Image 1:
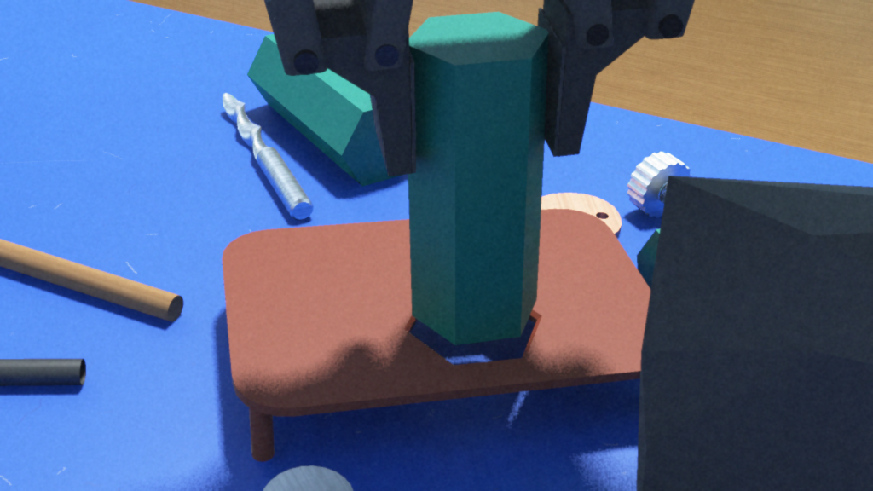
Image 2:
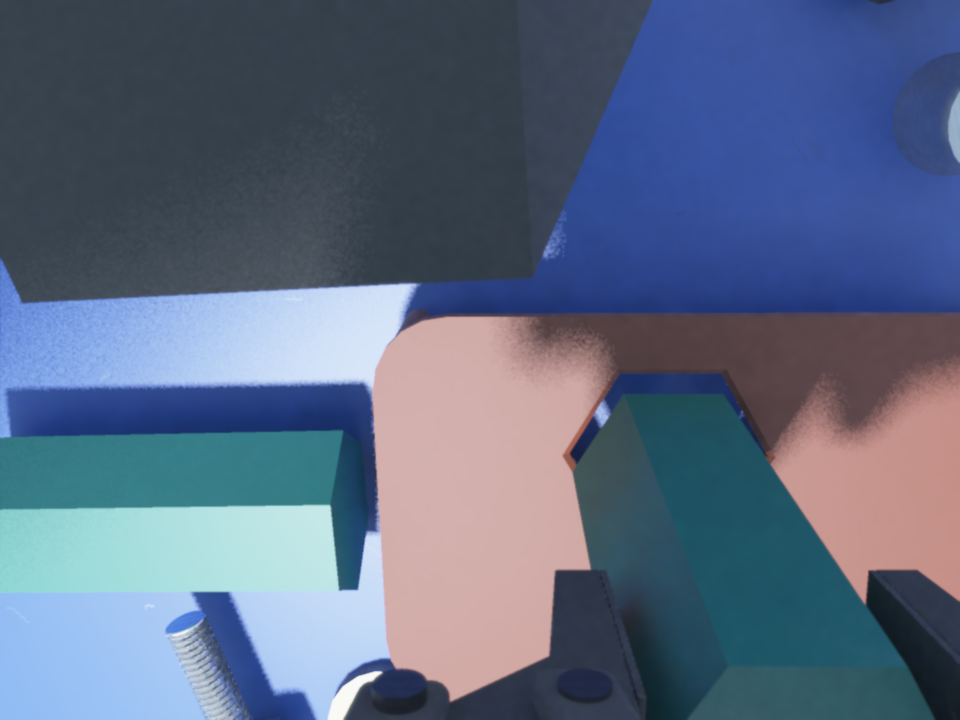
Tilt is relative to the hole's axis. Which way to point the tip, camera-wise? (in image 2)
Away from the camera.

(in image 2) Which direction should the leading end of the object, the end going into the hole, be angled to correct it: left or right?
right

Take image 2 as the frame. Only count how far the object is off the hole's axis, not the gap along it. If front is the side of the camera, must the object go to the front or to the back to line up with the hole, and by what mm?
To the front, 1.1 mm.

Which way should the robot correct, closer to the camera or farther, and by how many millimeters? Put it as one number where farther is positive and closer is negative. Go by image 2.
-1.1 mm

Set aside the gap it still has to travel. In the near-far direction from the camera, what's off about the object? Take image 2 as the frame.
It's too far from the camera.

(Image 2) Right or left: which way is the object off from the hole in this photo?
It's off to the left.

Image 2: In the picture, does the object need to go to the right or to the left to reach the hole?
It needs to go to the right.
